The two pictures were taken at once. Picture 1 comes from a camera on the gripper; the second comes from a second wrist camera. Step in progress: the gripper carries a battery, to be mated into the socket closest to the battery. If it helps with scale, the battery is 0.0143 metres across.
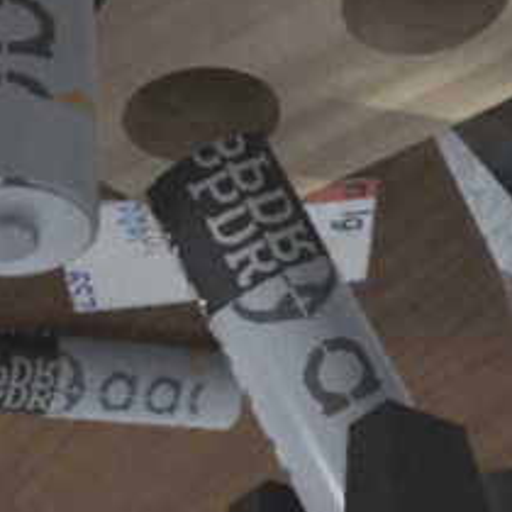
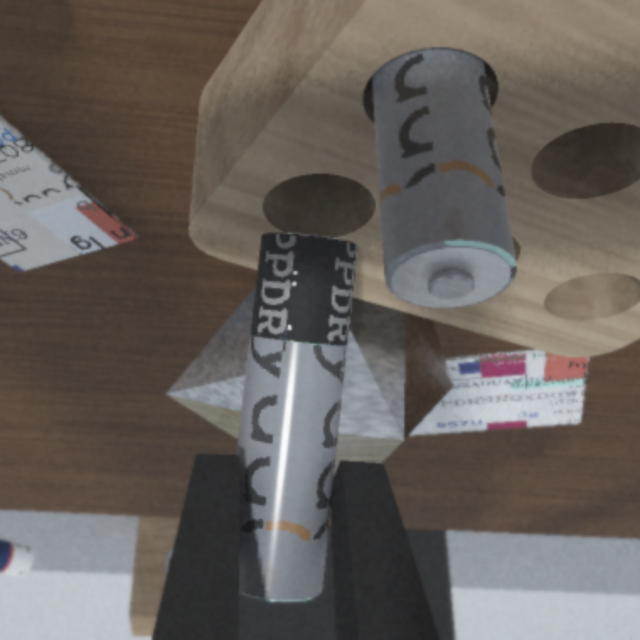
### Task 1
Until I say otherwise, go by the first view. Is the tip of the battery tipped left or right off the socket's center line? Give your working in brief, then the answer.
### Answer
Tip at (203, 165)
20 mm back along its center line: (293, 333)
If it were straight, that would be at (218, 336)
The difference has a component of 77.1 px right
At about 10.15 px/mm, that's 77.1 / 10.15 = 7.6 mm
Its back end leans asin(7.6 / 20) = 22° that way, so its tip points left
Answer: left

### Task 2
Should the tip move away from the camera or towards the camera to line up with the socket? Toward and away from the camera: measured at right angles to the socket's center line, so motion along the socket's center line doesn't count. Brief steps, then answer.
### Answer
The first view: tip at (203, 165), socket at (202, 117)
The second view: tip at (309, 238), socket at (318, 208)
Let g be the gap along the axis, d the offset away from the first view's camera, and s the offset to the right in the first view
s ≈ -0.3 mm
In the first view it looks 5.0 mm out along the axis: 0.8 g + 0.6 d = 5.0
In the second view it looks -1.4 mm across the axis (right is positive): -0.91 d + 0.41 s = -1.4
Solving: g = 5.2 mm, d = 1.4 mm
Answer: towards

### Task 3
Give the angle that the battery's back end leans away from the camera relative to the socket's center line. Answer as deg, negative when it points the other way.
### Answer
19

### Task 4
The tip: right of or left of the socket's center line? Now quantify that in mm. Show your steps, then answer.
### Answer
Tip at (203, 165), socket at (202, 117)
Gap along the axis ≈ 5.3 mm
Pushed straight in, it lands at (199, 125)
Its miss has a component of 2.9 px left
Scale that way ≈ 9.36 px/mm
Offset = 2.9 / 9.36 = 0.3 mm
Answer: 0.3 mm left
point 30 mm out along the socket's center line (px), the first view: (225, 375)
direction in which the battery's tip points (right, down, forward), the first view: [-0.48, -0.85, 0.23]
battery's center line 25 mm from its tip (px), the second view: (291, 409)
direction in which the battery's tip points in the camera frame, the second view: [0.11, -0.99, 0.08]
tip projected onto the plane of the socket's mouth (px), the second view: (309, 209)

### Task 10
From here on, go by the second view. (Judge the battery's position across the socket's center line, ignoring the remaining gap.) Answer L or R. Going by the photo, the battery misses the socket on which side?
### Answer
L

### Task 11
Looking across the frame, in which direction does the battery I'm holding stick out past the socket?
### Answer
To the left.
